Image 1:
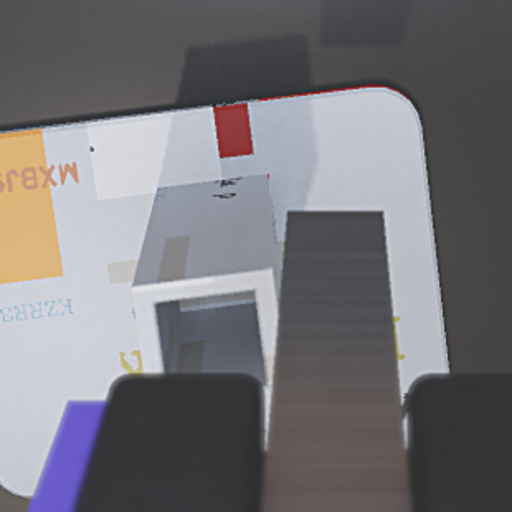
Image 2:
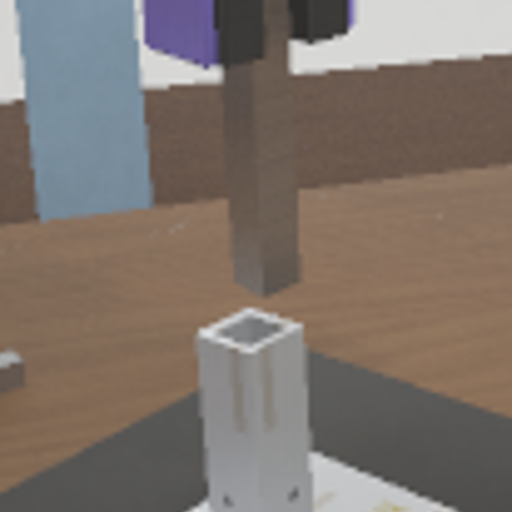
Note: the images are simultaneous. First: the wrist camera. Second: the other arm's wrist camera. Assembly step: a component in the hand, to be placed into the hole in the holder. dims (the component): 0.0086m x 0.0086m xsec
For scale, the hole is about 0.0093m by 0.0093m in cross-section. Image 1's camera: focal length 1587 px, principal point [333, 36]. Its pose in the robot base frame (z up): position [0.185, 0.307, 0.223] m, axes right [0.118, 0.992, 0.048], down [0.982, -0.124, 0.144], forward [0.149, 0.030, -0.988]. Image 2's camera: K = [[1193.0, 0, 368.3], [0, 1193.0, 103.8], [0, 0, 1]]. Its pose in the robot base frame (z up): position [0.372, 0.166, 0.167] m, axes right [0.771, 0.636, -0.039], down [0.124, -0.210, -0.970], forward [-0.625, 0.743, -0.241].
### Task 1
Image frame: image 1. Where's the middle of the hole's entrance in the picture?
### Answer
[210, 345]
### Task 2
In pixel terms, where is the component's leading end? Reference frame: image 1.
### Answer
[335, 256]
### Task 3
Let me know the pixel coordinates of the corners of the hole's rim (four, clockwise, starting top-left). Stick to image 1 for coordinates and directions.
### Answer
[153, 303], [254, 290], [267, 386], [167, 400]
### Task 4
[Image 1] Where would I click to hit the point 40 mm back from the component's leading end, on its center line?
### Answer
[336, 475]
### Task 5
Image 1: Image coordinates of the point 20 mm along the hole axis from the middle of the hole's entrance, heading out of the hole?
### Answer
[203, 430]
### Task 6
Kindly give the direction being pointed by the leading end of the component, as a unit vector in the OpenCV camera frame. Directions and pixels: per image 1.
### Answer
[0.00, -0.22, 0.97]
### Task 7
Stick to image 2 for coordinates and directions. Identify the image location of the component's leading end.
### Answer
[267, 282]
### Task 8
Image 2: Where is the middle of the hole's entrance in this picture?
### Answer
[249, 329]
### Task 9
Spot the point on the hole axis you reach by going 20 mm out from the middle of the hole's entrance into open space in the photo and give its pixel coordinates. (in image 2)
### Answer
[242, 218]
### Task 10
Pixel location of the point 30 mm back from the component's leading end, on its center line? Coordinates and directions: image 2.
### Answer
[259, 127]
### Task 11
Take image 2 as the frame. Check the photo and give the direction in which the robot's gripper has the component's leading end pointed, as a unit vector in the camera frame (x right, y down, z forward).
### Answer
[0.02, 0.94, 0.33]
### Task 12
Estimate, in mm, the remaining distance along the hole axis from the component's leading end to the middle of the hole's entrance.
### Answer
3 mm
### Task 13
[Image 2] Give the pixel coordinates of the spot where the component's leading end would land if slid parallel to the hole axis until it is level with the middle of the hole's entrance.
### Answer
[268, 295]
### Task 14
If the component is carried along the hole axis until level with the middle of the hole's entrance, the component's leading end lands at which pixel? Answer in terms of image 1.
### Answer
[333, 248]
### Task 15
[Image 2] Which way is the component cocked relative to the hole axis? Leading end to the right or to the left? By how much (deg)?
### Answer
left, 1°
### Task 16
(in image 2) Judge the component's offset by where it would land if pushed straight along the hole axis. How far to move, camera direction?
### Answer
14 mm toward the camera.
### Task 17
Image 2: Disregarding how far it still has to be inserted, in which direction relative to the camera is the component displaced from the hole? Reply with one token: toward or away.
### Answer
away
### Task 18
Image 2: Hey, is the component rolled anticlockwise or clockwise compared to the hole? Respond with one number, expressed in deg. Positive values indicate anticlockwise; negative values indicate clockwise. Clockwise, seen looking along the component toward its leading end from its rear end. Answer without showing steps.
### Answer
-7
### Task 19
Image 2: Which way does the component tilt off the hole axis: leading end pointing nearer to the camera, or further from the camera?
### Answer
further
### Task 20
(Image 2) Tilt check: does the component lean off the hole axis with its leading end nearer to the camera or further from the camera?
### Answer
further
